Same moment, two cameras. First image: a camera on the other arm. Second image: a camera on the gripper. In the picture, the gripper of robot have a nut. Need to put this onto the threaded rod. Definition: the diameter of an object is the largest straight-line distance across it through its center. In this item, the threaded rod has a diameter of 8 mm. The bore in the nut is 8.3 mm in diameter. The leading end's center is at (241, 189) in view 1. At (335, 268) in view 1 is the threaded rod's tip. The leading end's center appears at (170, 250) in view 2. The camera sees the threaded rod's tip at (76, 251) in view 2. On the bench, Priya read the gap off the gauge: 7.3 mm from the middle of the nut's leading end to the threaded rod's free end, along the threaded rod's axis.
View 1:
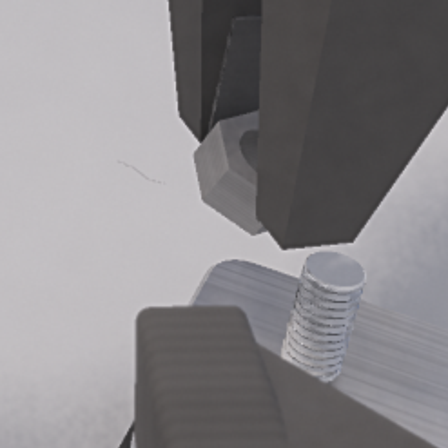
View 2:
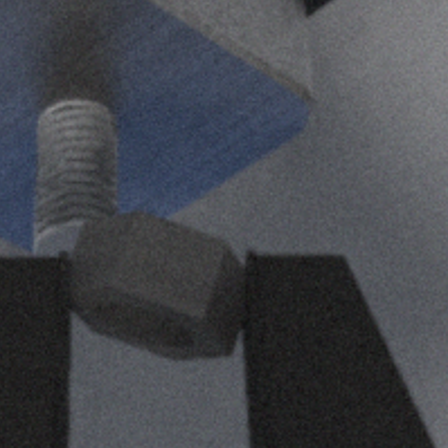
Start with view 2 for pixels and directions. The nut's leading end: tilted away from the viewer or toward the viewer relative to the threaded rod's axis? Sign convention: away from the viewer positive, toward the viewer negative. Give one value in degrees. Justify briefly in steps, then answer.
If it were straight, the nut would be seen about 56° from end-on
It's seen about 69° from end-on
Its tail end leans 69 - 56 = 13° away from the viewer, so its leading end points toward the viewer
Final answer: -13
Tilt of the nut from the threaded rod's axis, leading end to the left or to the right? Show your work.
Leading end at (170, 250)
10 mm back along its center line: (131, 362)
If it were straight, that would be at (173, 356)
The difference has a component of 41.3 px to the left
At about 12.83 px/mm, that's 41.3 / 12.83 = 3.2 mm
Its tail end leans asin(3.2 / 10) = 19° that way, so its leading end points to the right
Final answer: right
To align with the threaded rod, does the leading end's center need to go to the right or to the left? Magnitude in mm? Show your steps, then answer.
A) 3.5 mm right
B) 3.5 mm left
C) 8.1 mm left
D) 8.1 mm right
Leading end at (170, 250), threaded rod at (76, 251)
Gap along the axis ≈ 7.3 mm
Pushed straight on, it lands at (167, 179)
Its miss has a component of 92.2 px to the right
Scale that way ≈ 11.4 px/mm
Offset = 92.2 / 11.4 = 8.1 mm
Final answer: C
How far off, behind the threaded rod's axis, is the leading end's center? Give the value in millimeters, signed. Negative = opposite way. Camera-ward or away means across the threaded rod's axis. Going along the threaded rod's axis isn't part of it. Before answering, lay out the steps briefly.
View 2: leading end at (170, 250), threaded rod at (76, 251)
View 1: leading end at (241, 189), threaded rod at (335, 268)
Let g be the gap along the axis, d the offset away from view 2's camera, and s the offset to the right in view 2
s ≈ 8.1 mm
In view 2 it looks -0.2 mm out along the axis: 0.83 g + 0.56 d - 0.02 s = -0.2
In view 1 it looks -13.4 mm across the axis (right is positive): 0.79 d - 0.61 s = -13.4
Solving: g = 7.2 mm, d = -10.7 mm
Final answer: -10.7
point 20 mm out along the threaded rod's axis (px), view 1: (372, 131)
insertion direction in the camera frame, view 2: [0.00, -0.81, 0.58]
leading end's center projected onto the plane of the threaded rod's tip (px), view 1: (230, 238)
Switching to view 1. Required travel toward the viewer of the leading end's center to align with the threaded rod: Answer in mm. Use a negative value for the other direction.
0.4
